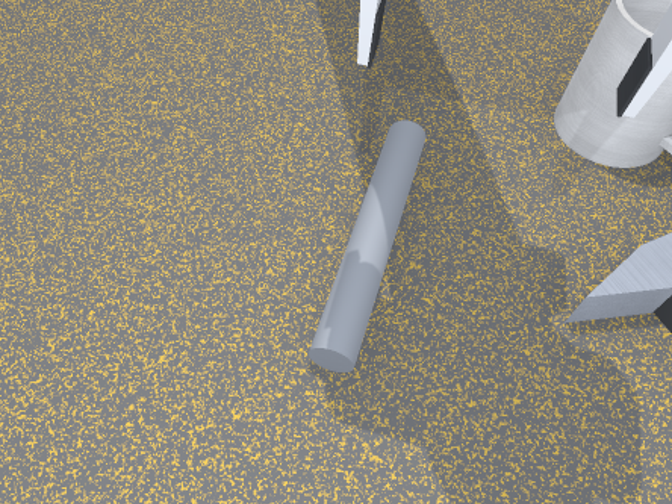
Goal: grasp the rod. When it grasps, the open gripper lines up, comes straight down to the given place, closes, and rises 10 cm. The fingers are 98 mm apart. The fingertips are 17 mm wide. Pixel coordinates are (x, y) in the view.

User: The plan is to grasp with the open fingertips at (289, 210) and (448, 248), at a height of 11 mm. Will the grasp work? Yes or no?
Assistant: Yes
